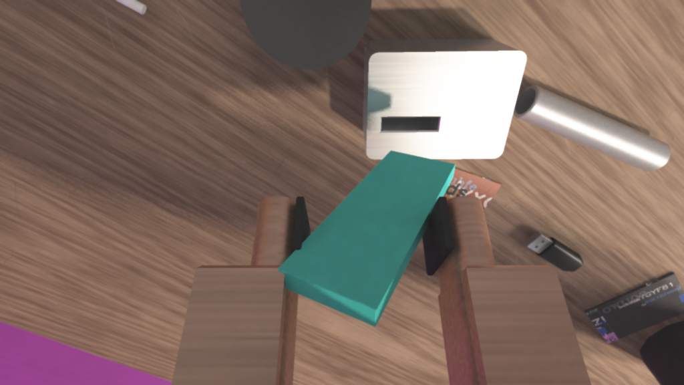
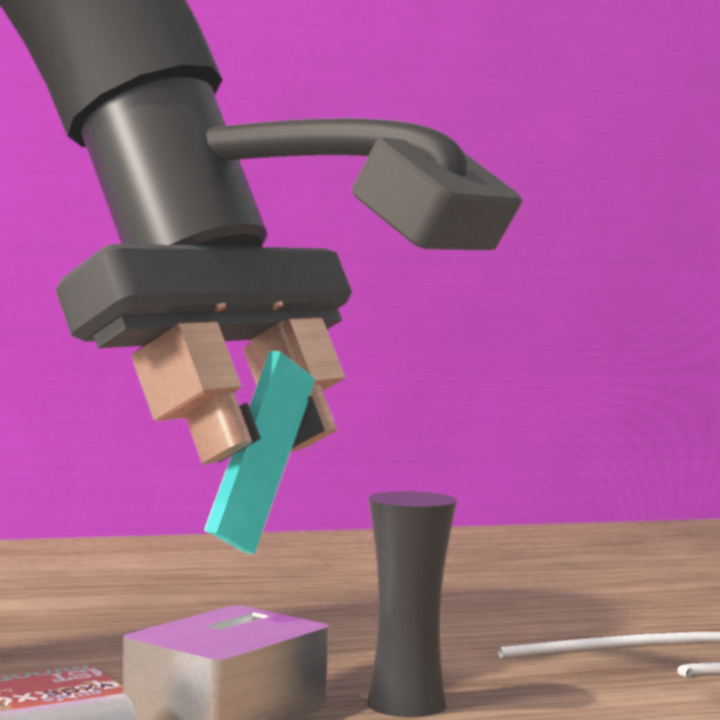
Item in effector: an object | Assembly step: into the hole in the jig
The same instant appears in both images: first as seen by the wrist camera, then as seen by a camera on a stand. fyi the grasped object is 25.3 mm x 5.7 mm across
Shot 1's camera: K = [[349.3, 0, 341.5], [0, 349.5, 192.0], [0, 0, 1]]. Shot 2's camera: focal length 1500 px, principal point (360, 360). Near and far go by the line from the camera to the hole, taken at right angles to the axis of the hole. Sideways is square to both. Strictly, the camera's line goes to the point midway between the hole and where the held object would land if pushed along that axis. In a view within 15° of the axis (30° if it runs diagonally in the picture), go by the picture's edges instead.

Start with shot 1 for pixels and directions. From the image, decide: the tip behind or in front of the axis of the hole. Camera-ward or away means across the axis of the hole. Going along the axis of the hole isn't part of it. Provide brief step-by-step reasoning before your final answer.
Shot 1: tip at (421, 163), hole at (410, 124)
Shot 2: tip at (230, 542), hole at (237, 621)
Let g be the gap along the axis, d the offset away from shot 1's camera, and s the offset to the right in shot 1
s ≈ -2.1 mm
In shot 1 it looks 15.4 mm out along the axis: 0.4 g + 0.92 d + 0.01 s = 15.4
In shot 2 it looks 29.4 mm out along the axis: 0.97 g + 0.06 d - 0.24 s = 29.4
Solving: g = 29.5 mm, d = 3.9 mm
Answer: Behind
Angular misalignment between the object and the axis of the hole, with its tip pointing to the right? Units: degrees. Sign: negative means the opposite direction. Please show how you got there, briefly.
Tip at (421, 163)
50 mm back along its center line: (368, 235)
If it were straight, that would be at (457, 249)
The difference has a component of 75.6 px to the left
At about 3.68 px/mm, that's 75.6 / 3.68 = 20.5 mm
Its rear end leans asin(20.5 / 50) = 24° that way, so its tip points to the right
Answer: 24
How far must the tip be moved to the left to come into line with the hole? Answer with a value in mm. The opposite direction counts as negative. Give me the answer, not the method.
-2.1
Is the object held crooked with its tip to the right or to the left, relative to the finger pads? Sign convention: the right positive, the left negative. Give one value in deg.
28
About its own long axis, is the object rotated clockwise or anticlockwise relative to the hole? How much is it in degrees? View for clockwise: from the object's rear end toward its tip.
Clockwise, 1°
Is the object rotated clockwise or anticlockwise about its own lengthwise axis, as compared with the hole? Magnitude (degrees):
Clockwise, 1°
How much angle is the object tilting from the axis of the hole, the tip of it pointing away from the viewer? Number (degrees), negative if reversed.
14
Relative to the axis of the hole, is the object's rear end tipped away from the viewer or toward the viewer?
Toward
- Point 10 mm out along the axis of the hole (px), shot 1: (413, 133)
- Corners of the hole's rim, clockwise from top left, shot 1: (381, 118), (439, 117), (437, 130), (380, 131)
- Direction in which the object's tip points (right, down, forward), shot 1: [0.46, -0.47, 0.75]
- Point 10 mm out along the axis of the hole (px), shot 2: (237, 595)
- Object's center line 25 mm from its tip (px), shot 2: (251, 481)
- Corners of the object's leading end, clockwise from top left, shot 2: (204, 530), (215, 532), (254, 554), (243, 552)
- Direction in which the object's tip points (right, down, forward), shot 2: [-0.31, 0.90, -0.30]
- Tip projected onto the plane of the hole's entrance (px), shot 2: (228, 619)
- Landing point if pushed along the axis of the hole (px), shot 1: (408, 133)
